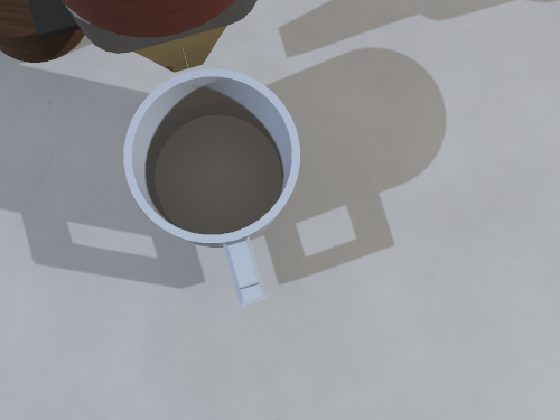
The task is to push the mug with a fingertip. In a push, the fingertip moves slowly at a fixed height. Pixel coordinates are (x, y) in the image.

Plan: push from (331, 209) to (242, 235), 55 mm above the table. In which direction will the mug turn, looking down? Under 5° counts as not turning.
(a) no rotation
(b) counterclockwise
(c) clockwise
c
